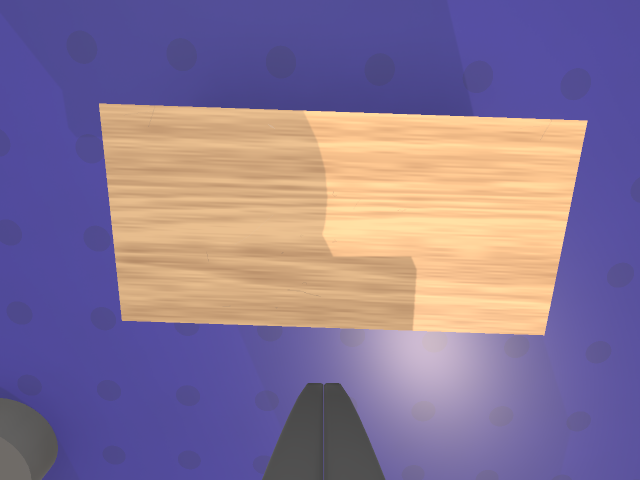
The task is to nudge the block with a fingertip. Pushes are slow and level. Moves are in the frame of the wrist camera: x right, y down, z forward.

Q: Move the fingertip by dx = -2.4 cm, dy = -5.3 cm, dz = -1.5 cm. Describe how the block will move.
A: It slides, and turns clockwise by about 20° (seen from above).
